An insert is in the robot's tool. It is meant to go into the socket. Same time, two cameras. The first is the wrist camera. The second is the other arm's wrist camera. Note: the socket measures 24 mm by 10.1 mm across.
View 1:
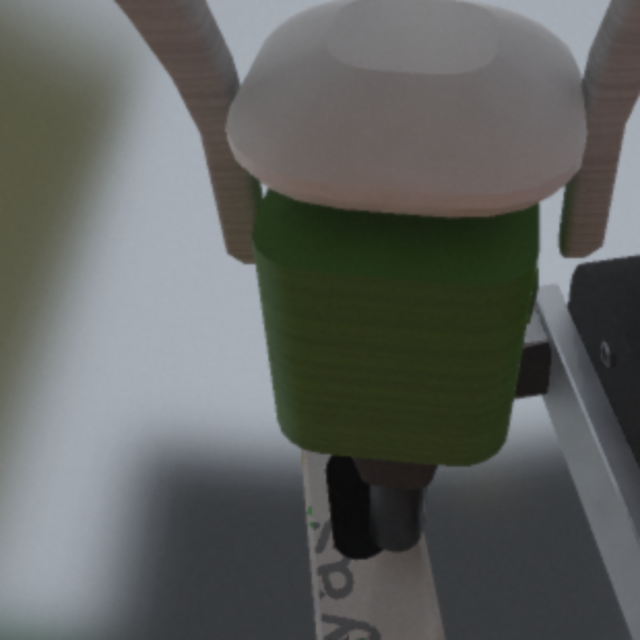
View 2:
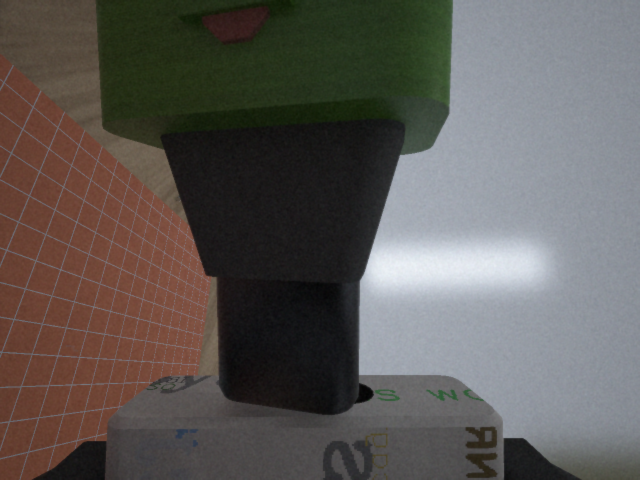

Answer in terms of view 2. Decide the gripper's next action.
Swing the insert's rear end 8 degrees further from the camera, pivoting on its tip. Turn it 15 degrees anticlockwise, as seen from its rear end. Move the insert 3.5 mm to the right and 7.5 mm further from the camera. Then guide it straight in.
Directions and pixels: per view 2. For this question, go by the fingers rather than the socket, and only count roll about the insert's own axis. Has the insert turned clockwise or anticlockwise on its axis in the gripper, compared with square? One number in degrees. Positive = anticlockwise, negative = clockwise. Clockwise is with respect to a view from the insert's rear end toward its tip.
-6
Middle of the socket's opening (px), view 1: (357, 498)
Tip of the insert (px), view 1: (400, 496)
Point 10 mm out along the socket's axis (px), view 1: (348, 465)
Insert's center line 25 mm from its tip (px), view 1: (403, 399)
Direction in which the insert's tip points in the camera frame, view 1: [-0.02, 0.71, 0.70]
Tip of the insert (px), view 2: (287, 392)
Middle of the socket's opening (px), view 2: (308, 391)
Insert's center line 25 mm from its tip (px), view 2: (286, 235)
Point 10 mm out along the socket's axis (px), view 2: (308, 336)
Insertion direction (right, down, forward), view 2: [-0.01, 1.00, -0.05]
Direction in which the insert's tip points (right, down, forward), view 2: [0.00, 1.00, 0.08]
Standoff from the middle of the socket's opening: 3.0 mm
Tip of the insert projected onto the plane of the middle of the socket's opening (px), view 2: (287, 411)
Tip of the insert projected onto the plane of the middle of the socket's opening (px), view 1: (402, 506)
